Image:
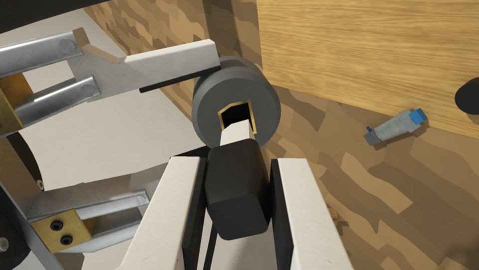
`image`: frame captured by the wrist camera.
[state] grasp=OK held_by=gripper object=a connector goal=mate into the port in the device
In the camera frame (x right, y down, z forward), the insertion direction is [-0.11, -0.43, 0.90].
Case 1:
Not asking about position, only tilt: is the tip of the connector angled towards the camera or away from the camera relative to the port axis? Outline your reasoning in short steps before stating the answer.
Tip at (239, 137)
30 mm back along its center line: (238, 191)
If it were straight, that would be at (251, 185)
The difference has a component of 3.6 px away from the camera
At about 2.97 px/mm, that's 3.6 / 2.97 = 1.2 mm
Its back end leans asin(1.2 / 30) = 2° that way, so its tip points towards the camera
Answer: towards

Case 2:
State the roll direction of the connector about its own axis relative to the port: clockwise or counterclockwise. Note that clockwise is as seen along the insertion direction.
counterclockwise

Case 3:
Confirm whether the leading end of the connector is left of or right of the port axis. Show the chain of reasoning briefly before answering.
Tip at (239, 137), port at (237, 120)
Gap along the axis ≈ 8.7 mm
Pushed straight in, it lands at (236, 127)
Its miss has a component of 2.0 px left
Scale that way ≈ 2.57 px/mm
Offset = 2.0 / 2.57 = 0.8 mm
Answer: left

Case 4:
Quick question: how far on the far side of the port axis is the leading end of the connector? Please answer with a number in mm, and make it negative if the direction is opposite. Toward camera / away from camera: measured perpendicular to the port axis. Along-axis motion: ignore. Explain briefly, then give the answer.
Tip at (239, 137), port at (237, 120)
Gap along the axis ≈ 8.7 mm
Pushed straight in, it lands at (236, 127)
Its miss has a component of 6.5 px away from the camera
Scale that way ≈ 2.35 px/mm
Offset = 6.5 / 2.35 = 2.8 mm
Answer: 2.8

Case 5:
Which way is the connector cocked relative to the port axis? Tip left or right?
right
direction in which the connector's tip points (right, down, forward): [0.01, -0.50, 0.87]
